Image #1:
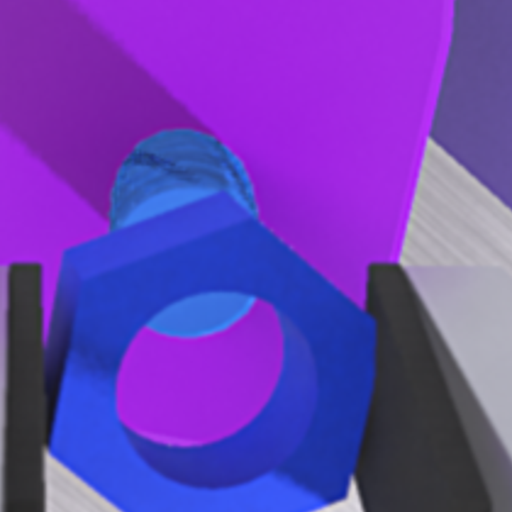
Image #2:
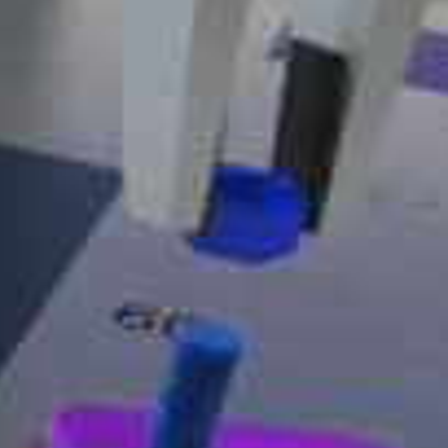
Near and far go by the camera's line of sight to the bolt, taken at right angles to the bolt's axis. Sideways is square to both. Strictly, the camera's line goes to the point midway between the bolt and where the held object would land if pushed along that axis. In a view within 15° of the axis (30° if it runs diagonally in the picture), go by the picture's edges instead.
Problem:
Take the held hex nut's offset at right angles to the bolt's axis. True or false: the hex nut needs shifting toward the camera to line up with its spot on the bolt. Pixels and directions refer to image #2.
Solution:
True
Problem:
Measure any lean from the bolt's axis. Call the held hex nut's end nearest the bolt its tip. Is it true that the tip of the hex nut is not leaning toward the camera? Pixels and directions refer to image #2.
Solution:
Yes
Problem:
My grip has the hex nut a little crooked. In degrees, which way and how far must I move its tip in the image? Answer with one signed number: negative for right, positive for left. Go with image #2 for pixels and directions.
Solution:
7°
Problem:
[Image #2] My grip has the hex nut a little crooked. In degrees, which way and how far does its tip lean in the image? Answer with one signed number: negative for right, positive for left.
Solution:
-7°
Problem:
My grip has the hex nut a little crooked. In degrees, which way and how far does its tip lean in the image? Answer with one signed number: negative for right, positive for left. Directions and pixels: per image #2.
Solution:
-7°
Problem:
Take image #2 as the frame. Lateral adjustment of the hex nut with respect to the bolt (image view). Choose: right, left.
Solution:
Right
